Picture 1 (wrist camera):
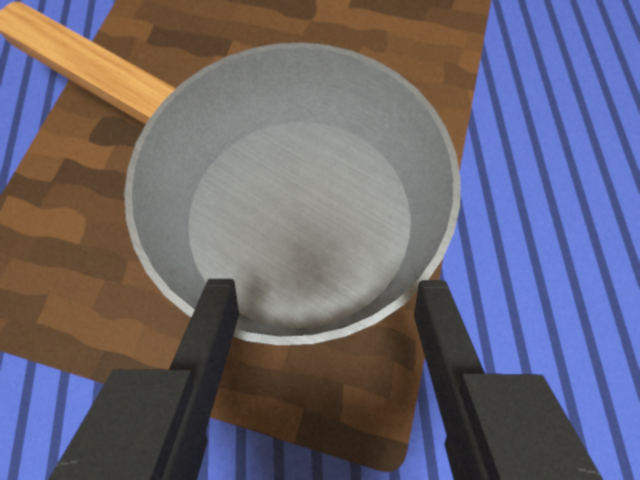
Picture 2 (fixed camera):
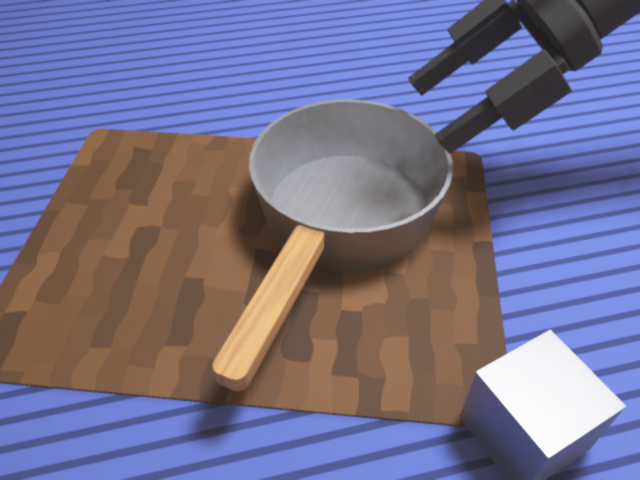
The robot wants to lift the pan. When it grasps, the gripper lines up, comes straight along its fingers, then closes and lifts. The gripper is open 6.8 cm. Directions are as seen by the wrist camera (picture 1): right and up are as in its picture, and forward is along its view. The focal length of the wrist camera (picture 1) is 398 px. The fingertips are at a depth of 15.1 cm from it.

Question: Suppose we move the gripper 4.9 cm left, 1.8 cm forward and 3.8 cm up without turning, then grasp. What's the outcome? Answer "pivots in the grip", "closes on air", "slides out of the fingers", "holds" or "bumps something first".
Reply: closes on air
